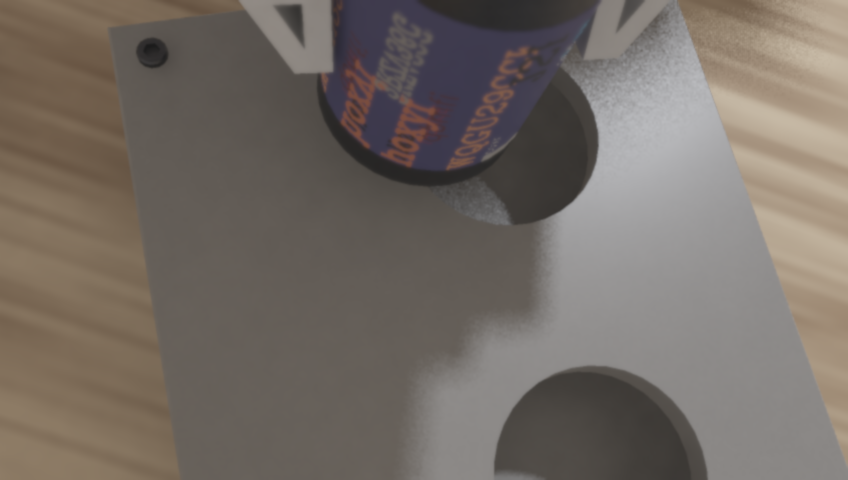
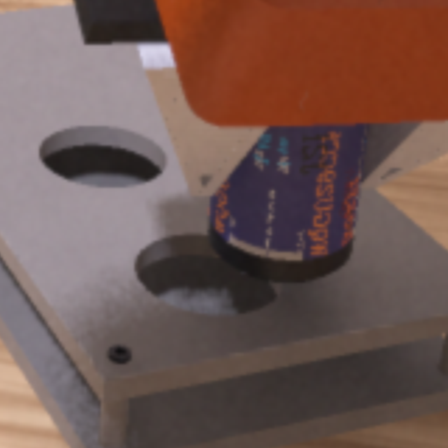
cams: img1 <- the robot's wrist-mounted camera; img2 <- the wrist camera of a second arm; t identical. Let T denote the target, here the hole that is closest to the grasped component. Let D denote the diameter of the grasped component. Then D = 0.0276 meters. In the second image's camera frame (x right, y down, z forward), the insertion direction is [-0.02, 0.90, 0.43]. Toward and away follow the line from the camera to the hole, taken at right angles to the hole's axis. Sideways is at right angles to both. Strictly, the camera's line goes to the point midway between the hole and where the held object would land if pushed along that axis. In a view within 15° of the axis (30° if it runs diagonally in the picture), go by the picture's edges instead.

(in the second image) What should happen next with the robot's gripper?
Tilt the grasped component's rear end 2° right and 4° away from the camera, pivoting on its lower end. Move the grasped component 12.8 mm left and 3.6 mm toward the camera. Then guide it straight in.
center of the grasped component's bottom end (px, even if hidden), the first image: [417, 99]
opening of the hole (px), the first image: [502, 130]
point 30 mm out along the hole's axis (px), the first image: [563, 18]
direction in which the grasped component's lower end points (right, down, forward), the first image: [-0.20, 0.35, 0.91]
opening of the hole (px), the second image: [207, 272]
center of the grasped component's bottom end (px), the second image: [278, 246]
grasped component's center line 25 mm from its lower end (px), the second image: [289, 138]
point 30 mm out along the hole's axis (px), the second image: [224, 139]
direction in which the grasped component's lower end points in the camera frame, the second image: [0.03, 0.88, 0.48]
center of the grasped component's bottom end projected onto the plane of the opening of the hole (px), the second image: [274, 273]
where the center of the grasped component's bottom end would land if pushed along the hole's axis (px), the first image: [411, 119]
